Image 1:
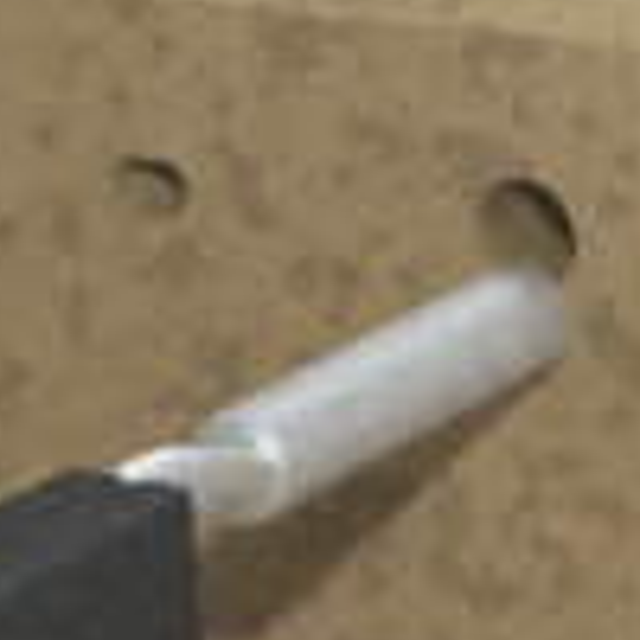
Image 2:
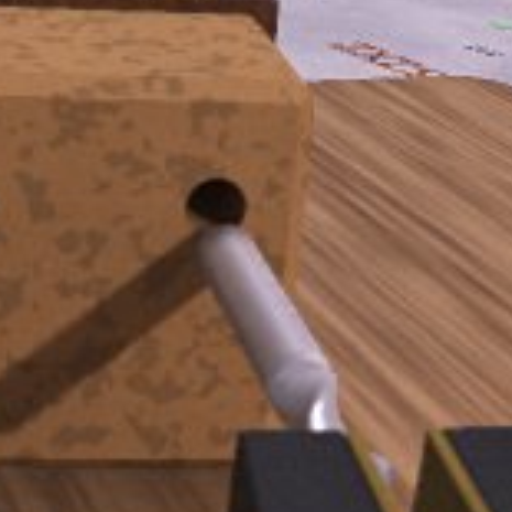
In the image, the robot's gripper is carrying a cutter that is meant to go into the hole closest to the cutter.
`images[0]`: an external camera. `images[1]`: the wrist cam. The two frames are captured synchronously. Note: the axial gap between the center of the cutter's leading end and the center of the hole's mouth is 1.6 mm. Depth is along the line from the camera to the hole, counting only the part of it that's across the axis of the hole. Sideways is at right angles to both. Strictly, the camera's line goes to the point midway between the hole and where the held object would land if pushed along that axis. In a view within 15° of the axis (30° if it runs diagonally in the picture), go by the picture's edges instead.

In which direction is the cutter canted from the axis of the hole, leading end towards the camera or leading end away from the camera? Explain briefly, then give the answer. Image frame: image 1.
If it were straight, the cutter would be seen about 36° from end-on
It's seen about 34° from end-on
Its tail end leans 36 - 34 = 2° towards the camera, so its leading end points away from the camera
Answer: Away
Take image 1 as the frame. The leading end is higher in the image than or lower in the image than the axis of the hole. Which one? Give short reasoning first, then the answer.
Leading end at [527, 314], hole at [525, 235]
Gap along the axis ≈ 1.6 mm
Pushed straight in, it lands at [542, 307]
Its miss has a component of 72.4 px down in the image
Scale that way ≈ 17.83 px/mm
Offset = 72.4 / 17.83 = 4.1 mm
Answer: Lower
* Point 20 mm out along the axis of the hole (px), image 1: [328, 328]
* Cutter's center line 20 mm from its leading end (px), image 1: [345, 412]
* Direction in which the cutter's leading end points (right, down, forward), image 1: [0.52, -0.31, 0.80]
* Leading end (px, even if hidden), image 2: [223, 249]
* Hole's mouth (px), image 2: [216, 207]
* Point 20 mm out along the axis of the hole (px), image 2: [250, 282]
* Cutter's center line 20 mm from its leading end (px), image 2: [268, 328]
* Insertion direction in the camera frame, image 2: [0.00, -0.24, 0.97]
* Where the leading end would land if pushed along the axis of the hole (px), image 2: [220, 244]
